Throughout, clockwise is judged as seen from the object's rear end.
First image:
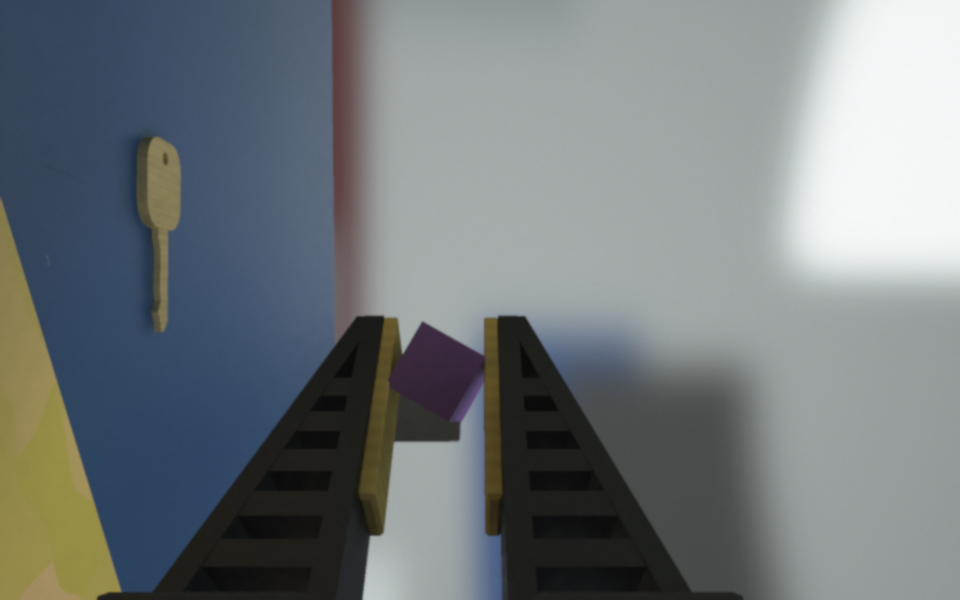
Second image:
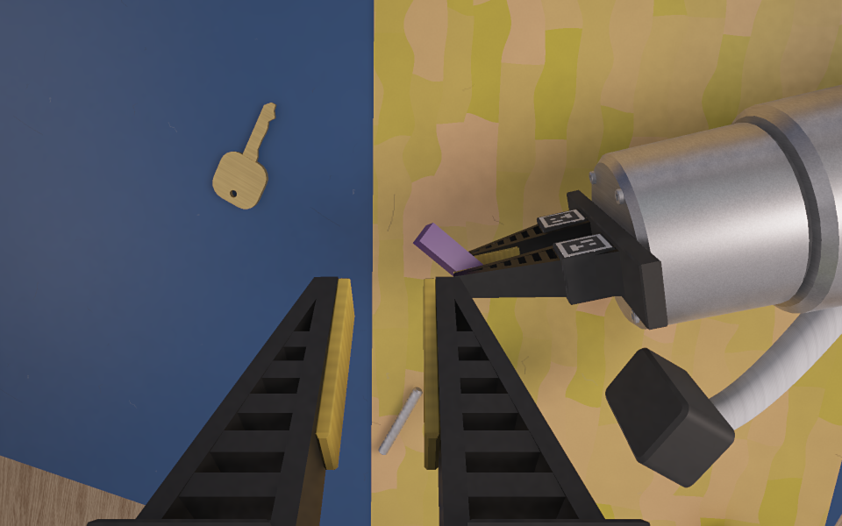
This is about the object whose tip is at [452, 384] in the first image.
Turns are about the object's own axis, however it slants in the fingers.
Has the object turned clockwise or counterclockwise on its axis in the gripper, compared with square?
clockwise
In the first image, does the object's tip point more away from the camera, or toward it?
away
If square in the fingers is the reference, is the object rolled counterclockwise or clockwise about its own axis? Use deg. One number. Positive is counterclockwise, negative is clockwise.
-30
